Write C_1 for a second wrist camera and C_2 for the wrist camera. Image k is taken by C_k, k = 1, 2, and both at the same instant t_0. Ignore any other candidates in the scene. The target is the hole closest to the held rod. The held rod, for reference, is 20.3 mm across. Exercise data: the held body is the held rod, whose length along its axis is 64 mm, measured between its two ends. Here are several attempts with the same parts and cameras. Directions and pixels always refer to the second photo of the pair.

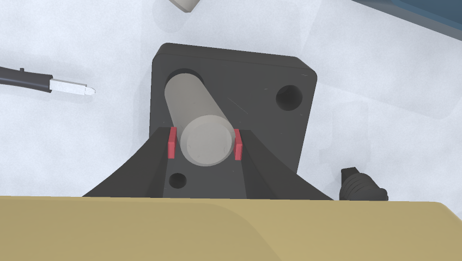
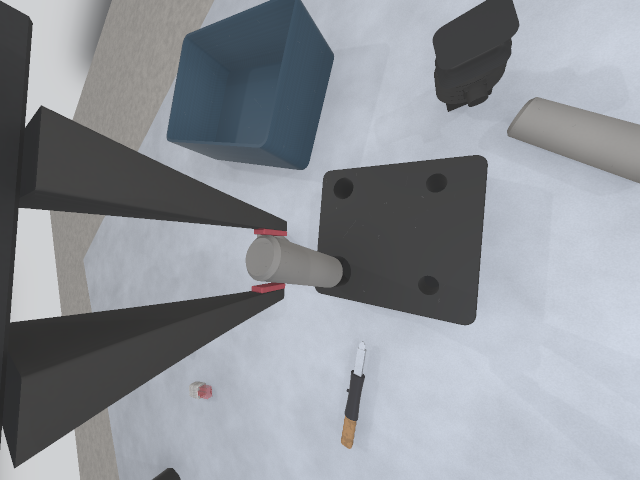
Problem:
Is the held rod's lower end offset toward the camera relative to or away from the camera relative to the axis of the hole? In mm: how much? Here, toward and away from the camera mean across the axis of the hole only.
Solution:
1 mm away
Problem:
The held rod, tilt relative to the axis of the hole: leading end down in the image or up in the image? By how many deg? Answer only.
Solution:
10 deg down
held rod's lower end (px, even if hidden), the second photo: (329, 272)
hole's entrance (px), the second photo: (336, 271)
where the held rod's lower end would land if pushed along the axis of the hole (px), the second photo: (335, 271)

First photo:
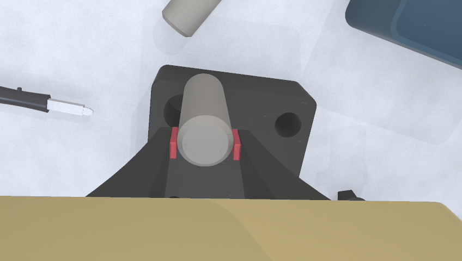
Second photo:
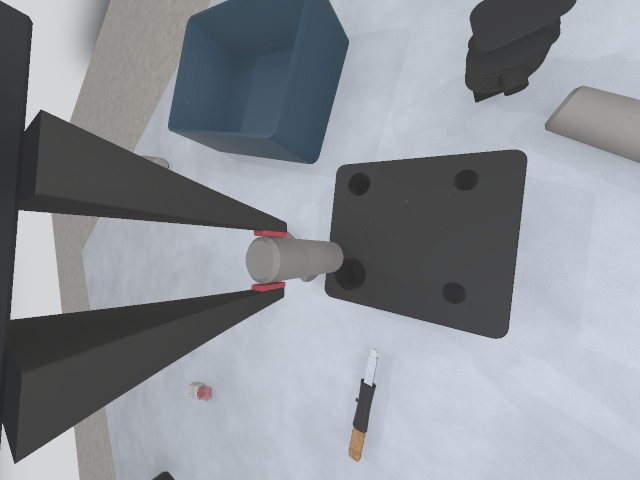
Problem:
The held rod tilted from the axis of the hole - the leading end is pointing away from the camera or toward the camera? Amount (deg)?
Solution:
0 deg
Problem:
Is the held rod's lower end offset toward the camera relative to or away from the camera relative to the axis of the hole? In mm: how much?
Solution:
11 mm away
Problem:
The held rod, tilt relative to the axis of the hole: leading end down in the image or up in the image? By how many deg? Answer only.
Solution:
0 deg
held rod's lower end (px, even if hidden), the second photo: (330, 256)
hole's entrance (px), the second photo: (349, 273)
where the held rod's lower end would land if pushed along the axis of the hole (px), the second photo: (332, 256)
